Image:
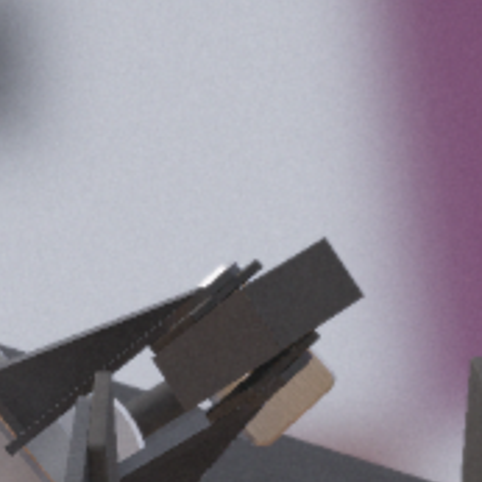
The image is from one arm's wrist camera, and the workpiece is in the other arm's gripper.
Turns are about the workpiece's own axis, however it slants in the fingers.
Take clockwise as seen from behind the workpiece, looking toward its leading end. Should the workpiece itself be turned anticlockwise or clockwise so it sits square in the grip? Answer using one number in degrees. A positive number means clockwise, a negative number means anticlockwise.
7
